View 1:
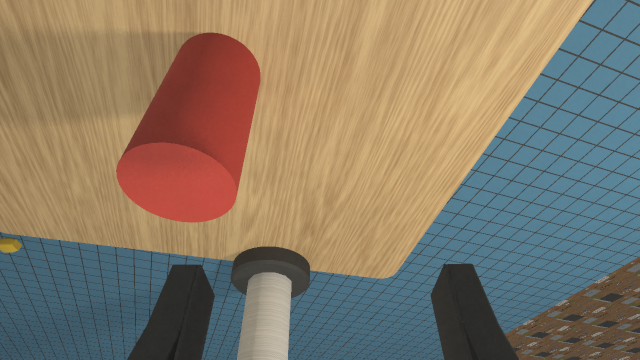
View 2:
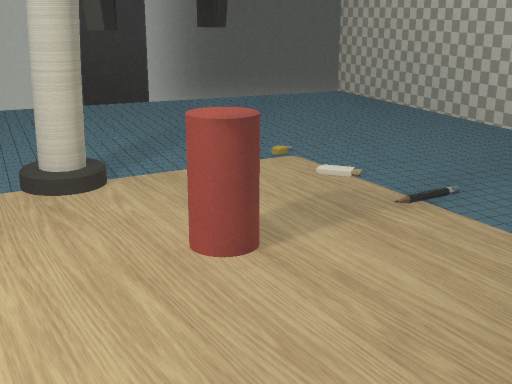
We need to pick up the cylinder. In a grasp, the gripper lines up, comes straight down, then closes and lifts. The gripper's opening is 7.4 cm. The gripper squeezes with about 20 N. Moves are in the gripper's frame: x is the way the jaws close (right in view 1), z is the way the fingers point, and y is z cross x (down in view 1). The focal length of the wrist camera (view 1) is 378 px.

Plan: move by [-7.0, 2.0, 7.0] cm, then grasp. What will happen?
It's held firmly, and lifts cleanly.

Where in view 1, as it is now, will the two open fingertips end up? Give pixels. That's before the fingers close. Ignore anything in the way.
[105, 174] and [255, 173]

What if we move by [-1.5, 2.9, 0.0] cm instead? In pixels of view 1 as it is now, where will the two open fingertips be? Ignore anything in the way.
[185, 319] and [379, 319]

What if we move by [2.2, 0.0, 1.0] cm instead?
[279, 255] and [495, 255]
